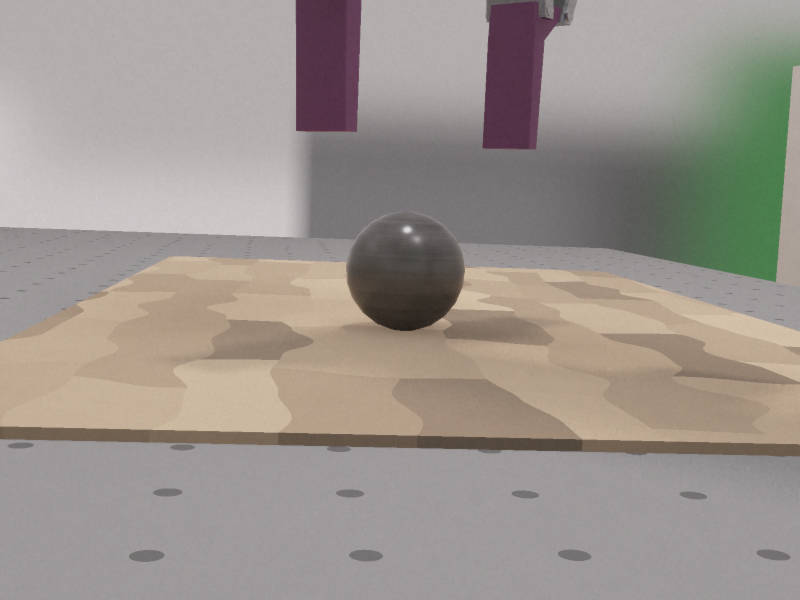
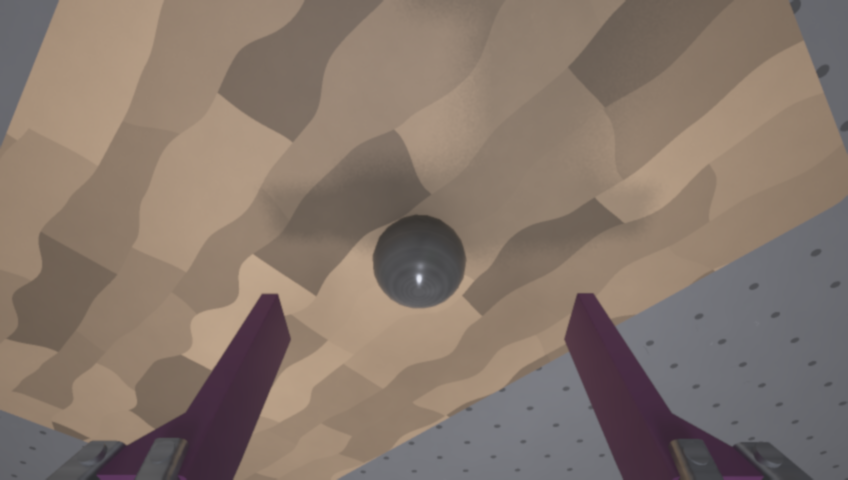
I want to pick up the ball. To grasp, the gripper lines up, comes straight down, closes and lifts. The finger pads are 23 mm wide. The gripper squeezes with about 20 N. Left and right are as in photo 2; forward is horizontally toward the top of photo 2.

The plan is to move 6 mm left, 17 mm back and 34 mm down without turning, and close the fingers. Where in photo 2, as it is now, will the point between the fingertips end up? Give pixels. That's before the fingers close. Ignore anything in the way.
(412, 291)

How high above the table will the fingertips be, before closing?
37 mm

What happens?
It slips out of the fingers as they lift.
